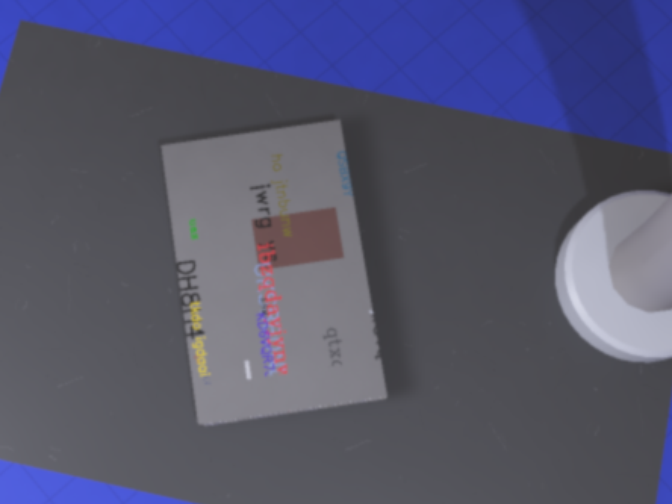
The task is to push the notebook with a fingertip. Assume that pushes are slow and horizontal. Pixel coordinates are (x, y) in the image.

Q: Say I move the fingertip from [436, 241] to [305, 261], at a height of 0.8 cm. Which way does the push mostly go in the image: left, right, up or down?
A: left

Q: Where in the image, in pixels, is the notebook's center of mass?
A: [271, 270]

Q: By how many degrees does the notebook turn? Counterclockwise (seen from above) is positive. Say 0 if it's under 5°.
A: 0
